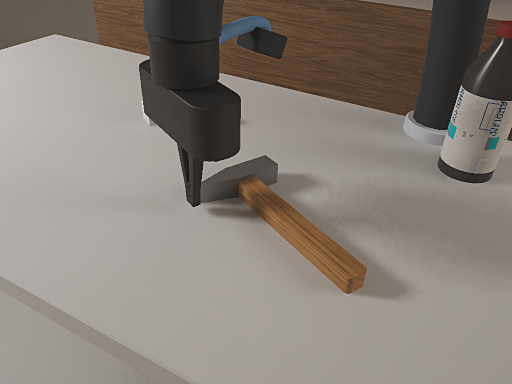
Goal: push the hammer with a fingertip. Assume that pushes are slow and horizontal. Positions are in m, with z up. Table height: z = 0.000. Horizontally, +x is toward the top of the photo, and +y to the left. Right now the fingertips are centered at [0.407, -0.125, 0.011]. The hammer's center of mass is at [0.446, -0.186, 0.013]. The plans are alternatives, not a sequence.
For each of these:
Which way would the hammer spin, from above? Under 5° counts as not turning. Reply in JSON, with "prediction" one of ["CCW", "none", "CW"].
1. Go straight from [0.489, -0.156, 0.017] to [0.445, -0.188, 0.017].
{"prediction": "none"}
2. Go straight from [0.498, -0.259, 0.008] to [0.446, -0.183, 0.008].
{"prediction": "none"}
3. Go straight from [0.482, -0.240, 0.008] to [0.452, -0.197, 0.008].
{"prediction": "none"}
